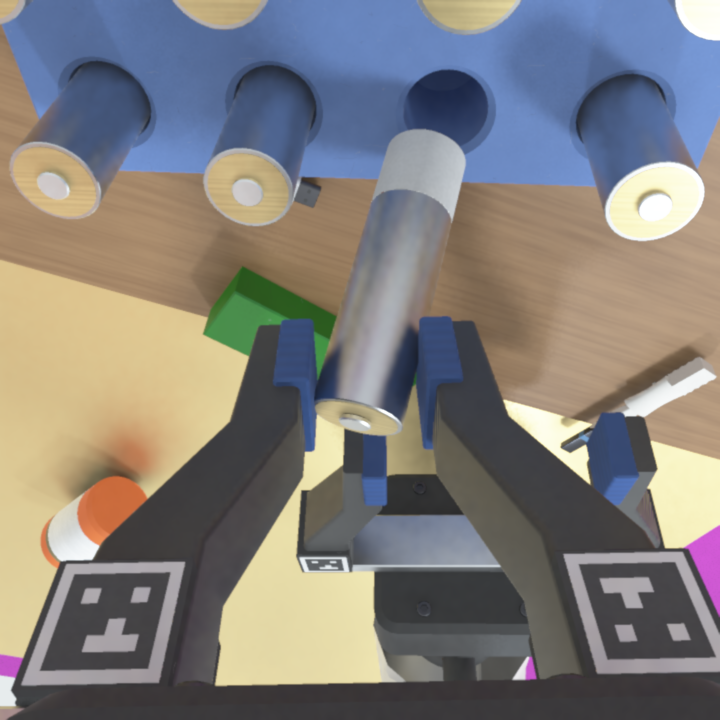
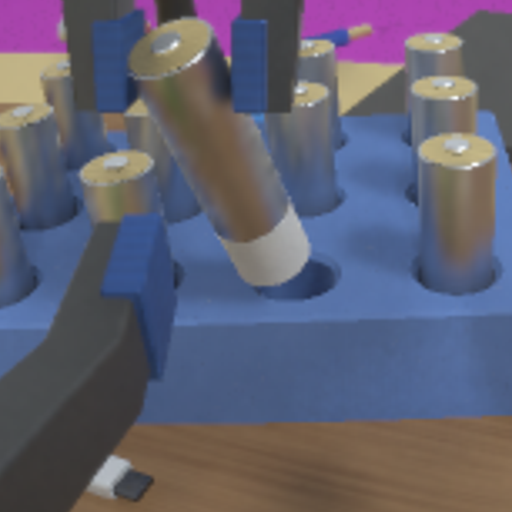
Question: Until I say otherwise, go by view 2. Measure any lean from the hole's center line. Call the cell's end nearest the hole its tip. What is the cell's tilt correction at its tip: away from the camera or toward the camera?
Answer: The tip needs 16.6° toward the camera.

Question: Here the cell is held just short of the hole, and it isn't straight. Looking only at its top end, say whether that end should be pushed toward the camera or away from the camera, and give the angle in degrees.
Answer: Away from the camera, 16.6°

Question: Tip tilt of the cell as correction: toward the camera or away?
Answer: As correction, the tip should be tilted 16.6° toward the camera.

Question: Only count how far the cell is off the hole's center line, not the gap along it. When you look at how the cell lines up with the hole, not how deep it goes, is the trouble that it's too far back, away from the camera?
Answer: No

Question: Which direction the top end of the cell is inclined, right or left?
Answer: It is inclined to the left.

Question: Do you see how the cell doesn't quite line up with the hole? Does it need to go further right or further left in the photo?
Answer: It needs to go further right.
